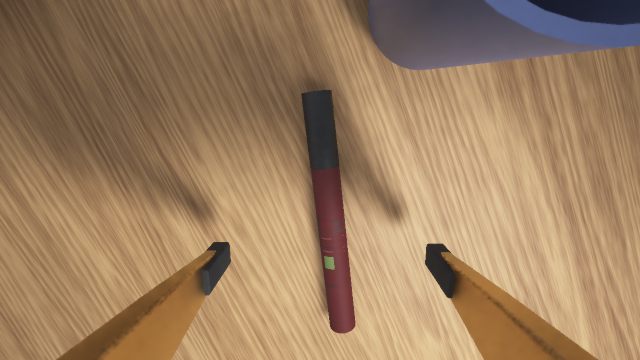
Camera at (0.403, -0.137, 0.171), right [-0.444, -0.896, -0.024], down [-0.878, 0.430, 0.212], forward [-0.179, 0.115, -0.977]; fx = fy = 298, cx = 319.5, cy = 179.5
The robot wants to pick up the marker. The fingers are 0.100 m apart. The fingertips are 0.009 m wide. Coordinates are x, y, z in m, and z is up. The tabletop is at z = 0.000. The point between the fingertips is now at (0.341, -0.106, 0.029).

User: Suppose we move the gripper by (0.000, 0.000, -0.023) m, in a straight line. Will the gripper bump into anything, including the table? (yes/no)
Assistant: no

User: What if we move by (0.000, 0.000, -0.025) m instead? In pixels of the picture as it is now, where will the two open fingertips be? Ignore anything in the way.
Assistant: (243, 233) and (411, 235)

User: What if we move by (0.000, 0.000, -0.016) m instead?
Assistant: (239, 239) and (416, 241)

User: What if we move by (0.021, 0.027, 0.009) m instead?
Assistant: (156, 247) and (362, 249)

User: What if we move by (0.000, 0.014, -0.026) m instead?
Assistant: (224, 242) and (389, 244)
